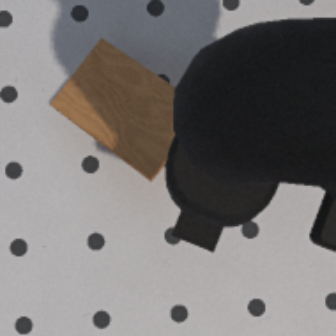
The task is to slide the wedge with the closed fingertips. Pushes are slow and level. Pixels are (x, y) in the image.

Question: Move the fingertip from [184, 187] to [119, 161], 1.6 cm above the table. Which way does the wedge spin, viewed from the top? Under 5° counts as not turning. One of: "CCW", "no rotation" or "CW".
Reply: CW
